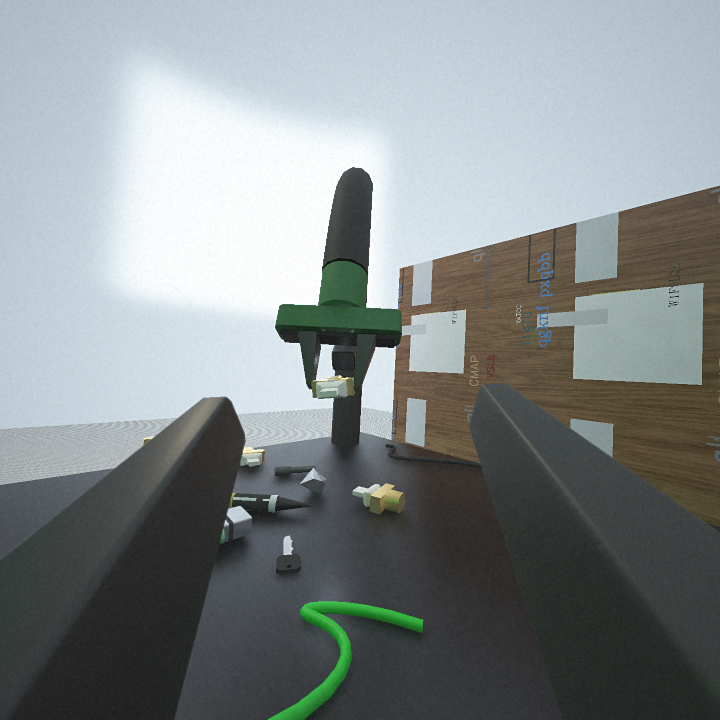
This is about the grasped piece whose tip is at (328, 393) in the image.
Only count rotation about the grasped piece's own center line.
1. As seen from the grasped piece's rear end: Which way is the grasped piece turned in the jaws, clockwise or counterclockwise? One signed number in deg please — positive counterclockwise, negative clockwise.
-7

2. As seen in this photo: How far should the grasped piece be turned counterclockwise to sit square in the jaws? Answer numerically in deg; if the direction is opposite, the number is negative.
-7

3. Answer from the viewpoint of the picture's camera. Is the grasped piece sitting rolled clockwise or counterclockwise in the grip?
Counterclockwise
